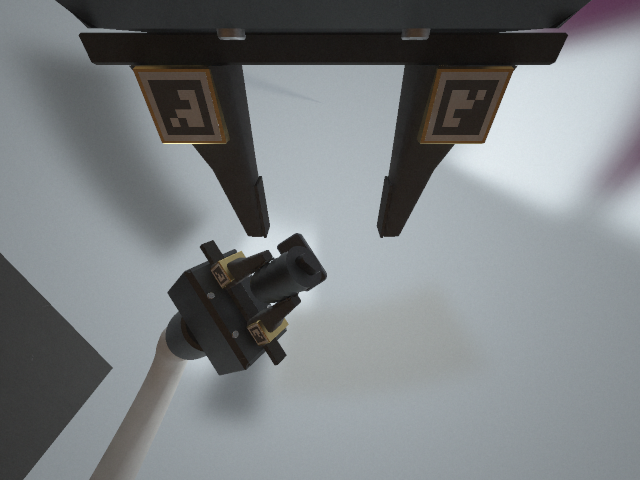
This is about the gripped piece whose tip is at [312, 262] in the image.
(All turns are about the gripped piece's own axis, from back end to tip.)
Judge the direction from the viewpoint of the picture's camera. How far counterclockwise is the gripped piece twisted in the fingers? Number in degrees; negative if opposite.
26
